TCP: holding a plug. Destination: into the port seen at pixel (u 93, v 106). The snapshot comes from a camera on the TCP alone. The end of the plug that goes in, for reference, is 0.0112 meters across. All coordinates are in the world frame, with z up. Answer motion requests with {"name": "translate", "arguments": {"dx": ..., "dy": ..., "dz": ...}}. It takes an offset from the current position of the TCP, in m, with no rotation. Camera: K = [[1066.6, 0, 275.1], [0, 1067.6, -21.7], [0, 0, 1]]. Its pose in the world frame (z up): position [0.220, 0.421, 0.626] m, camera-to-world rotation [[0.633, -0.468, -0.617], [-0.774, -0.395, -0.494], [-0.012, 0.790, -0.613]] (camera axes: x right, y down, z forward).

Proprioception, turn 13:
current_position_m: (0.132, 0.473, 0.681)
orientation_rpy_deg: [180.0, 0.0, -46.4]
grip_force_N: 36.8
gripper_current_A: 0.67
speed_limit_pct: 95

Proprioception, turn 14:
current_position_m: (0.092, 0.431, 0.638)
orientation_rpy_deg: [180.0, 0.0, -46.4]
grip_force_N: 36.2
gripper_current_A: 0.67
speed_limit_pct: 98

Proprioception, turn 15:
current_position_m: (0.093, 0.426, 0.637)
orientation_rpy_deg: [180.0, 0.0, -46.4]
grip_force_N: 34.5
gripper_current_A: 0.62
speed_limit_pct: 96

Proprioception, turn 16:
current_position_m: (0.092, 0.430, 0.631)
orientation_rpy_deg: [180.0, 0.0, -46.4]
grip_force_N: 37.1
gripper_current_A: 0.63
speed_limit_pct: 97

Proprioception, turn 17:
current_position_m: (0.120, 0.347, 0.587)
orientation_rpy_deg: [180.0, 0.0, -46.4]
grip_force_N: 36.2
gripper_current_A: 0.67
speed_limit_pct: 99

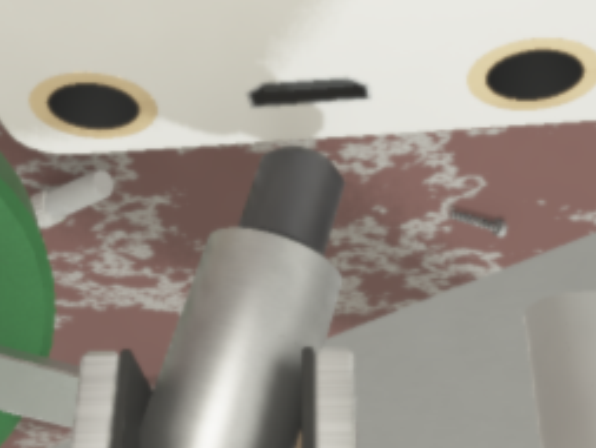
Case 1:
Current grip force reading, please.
36.2 N

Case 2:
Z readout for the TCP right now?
0.587

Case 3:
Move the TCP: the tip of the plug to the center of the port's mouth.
{"name": "translate", "arguments": {"dx": -0.012, "dy": 0.025, "dz": -0.004}}
